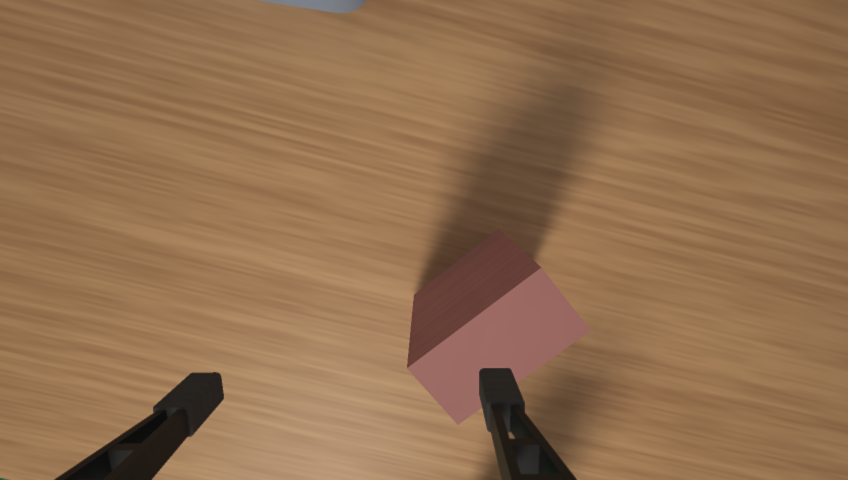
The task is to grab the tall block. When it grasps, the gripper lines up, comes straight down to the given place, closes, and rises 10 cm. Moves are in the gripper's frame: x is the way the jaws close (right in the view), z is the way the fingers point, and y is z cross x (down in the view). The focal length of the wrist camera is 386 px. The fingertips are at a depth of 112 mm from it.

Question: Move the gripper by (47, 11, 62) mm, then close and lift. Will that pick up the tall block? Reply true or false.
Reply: true

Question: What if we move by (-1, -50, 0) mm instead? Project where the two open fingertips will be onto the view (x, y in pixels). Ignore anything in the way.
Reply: (196, 216) and (475, 211)

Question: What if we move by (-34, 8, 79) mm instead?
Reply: (239, 312) and (388, 309)

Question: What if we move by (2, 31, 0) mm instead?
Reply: (243, 478) and (485, 475)

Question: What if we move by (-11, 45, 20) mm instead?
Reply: (237, 467) and (440, 465)
